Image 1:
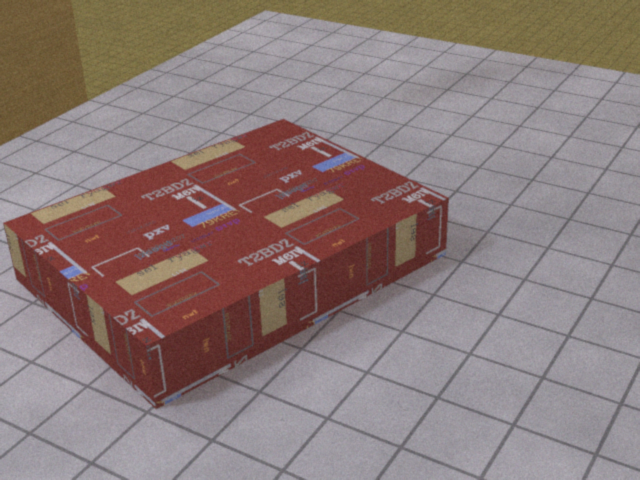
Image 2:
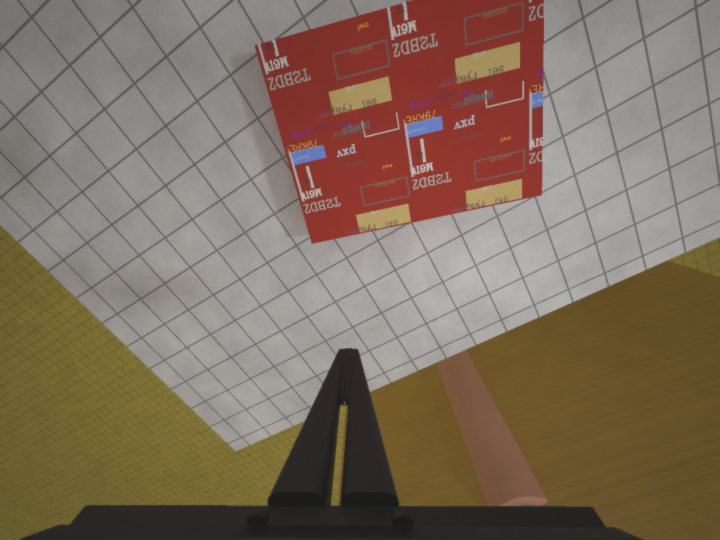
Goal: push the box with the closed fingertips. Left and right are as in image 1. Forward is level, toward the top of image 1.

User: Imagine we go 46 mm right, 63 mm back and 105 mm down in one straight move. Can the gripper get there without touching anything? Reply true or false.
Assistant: true
